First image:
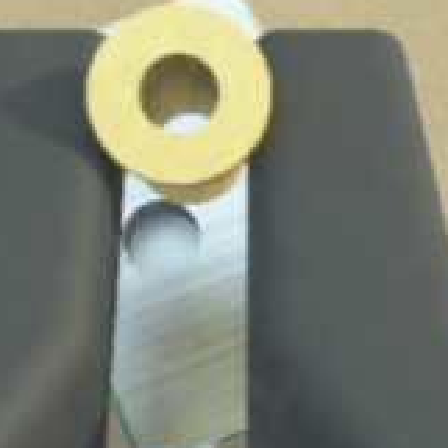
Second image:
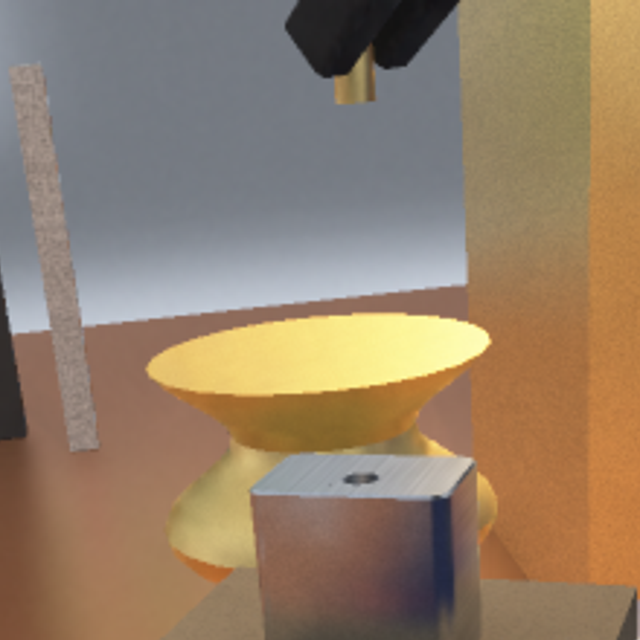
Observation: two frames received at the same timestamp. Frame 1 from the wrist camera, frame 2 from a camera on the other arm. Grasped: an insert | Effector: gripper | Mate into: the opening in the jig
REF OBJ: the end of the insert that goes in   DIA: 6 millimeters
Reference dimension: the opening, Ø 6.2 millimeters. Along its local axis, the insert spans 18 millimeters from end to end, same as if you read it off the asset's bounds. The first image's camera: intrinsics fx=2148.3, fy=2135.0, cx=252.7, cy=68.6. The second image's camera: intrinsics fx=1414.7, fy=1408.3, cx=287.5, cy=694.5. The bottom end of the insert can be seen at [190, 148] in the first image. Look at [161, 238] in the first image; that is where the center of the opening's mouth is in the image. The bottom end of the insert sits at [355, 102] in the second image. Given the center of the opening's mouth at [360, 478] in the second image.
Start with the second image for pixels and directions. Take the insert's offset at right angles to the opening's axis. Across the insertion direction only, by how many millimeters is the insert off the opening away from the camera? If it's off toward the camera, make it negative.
+2.5 mm
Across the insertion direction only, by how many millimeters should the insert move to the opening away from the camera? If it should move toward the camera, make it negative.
-2.5 mm
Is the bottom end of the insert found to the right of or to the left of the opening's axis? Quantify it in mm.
right, 3.2 mm
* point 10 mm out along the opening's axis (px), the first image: [155, 225]
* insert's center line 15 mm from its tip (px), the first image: [181, 103]
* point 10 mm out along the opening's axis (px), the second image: [356, 419]
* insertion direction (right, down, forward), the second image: [0.09, 0.90, 0.43]
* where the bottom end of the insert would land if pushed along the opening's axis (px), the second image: [379, 472]
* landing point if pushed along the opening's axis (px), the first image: [211, 248]
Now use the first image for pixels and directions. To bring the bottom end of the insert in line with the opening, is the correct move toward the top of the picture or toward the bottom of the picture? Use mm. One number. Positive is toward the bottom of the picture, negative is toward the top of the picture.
-0.8
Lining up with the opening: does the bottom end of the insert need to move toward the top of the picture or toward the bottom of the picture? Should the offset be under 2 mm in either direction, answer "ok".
ok
